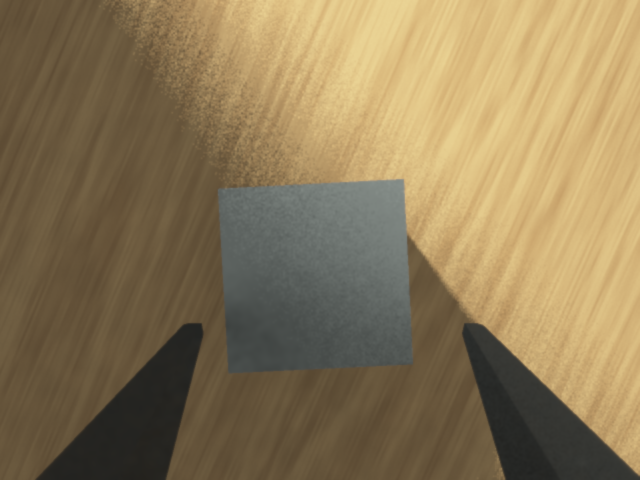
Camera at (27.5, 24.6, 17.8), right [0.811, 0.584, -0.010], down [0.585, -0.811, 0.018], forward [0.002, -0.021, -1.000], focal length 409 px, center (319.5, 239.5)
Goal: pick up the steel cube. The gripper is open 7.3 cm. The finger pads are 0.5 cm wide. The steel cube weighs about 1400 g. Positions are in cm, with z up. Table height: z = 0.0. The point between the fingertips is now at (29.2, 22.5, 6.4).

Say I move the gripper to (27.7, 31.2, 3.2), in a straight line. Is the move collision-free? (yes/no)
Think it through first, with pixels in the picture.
Path of the gripper's tip: (332, 328) to (439, 84)
Height above the table: 6.4 cm to 3.2 cm
After 2.2 cm, a finger hits the steel cube at (240, 264).
Answer: no

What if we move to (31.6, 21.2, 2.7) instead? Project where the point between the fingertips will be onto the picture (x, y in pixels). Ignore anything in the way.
(360, 371)

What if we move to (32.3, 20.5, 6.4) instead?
(379, 448)

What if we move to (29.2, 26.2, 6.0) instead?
(407, 221)

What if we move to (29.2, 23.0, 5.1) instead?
(341, 304)

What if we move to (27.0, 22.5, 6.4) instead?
(269, 282)

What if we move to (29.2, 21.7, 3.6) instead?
(316, 328)

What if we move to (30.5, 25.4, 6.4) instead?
(430, 272)

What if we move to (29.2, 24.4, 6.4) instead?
(372, 272)
